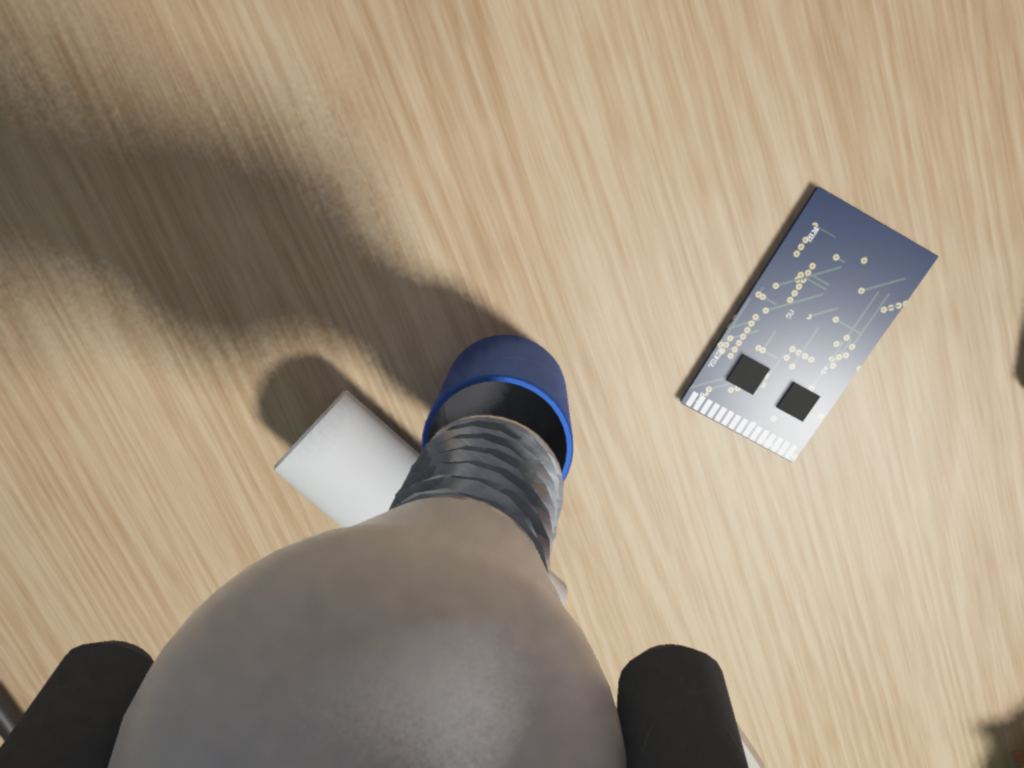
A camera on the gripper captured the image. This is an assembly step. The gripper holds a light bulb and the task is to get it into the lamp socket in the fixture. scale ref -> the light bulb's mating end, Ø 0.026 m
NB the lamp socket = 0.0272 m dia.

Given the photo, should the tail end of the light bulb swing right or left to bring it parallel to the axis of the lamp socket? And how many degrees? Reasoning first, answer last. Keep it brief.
Leading end at [491, 477]
50 mm back along its center line: [399, 720]
If it were straight, that would be at [460, 673]
The difference has a component of 53.6 px left
At about 9.38 px/mm, that's 53.6 / 9.38 = 5.7 mm
Its tail end leans asin(5.7 / 50) = 7° that way, so its leading end points right
=> Right, 7°
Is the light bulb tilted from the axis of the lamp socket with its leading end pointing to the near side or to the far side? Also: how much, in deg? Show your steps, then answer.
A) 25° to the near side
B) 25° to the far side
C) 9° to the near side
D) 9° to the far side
Leading end at [491, 477]
50 mm back along its center line: [399, 720]
If it were straight, that would be at [460, 673]
The difference has a component of 62.5 px to the far side
At about 7.78 px/mm, that's 62.5 / 7.78 = 8.0 mm
Its tail end leans asin(8.0 / 50) = 9° that way, so its leading end points to the near side
=> C
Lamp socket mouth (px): [497, 448]
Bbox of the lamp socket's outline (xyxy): [427, 381, 566, 511]
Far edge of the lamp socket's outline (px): [487, 510]
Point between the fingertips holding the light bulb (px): [395, 689]
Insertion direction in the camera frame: [0.04, -0.28, 0.96]
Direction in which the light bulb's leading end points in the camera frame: [0.17, -0.41, 0.90]
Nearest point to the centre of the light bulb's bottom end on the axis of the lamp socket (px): [492, 480]
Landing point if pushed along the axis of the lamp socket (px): [496, 446]
